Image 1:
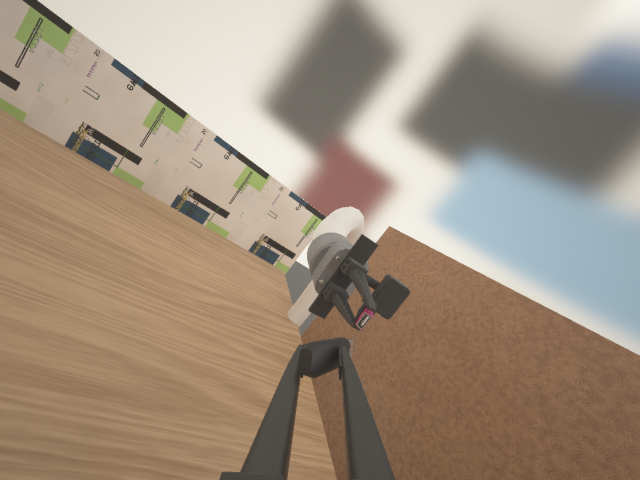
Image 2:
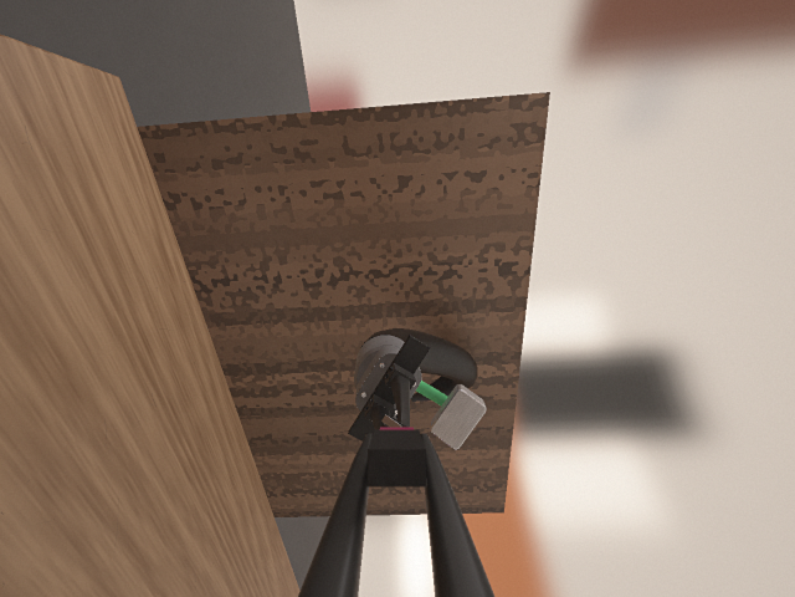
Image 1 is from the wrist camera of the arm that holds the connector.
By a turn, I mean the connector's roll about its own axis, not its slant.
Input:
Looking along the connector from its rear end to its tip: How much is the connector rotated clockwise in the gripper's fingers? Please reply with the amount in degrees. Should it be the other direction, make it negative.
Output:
7

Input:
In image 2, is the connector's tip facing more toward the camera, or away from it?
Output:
Toward

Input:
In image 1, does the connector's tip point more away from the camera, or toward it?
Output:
Away

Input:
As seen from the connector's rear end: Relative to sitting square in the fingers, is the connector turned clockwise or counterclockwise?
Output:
Clockwise

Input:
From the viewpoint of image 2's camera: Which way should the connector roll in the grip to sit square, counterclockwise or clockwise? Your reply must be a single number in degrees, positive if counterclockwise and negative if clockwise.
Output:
-7
